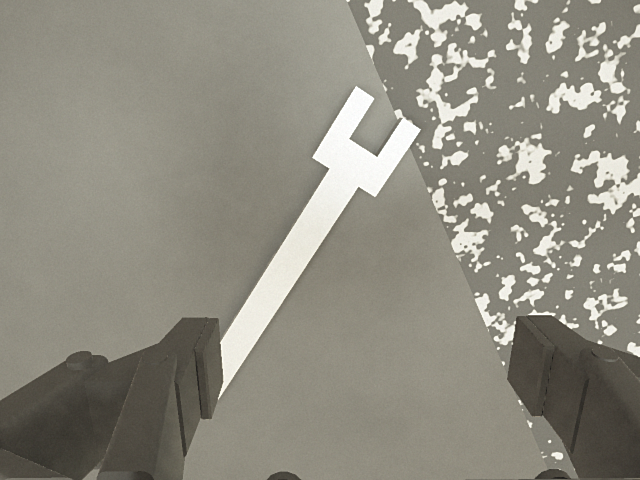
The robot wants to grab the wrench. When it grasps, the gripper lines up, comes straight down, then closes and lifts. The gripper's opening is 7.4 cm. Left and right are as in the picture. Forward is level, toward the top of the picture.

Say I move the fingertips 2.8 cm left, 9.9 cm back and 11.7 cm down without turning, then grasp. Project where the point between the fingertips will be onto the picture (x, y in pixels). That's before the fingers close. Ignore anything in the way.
(289, 388)

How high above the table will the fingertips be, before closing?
0.2 cm

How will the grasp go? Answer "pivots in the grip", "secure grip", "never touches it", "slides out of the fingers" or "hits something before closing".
hits something before closing
